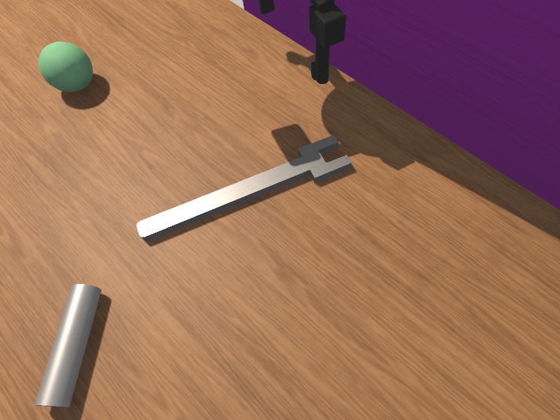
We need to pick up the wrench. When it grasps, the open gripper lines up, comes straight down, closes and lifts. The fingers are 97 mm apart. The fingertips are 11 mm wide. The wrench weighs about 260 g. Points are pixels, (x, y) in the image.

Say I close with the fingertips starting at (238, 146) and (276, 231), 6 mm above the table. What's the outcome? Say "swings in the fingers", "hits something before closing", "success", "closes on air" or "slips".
success
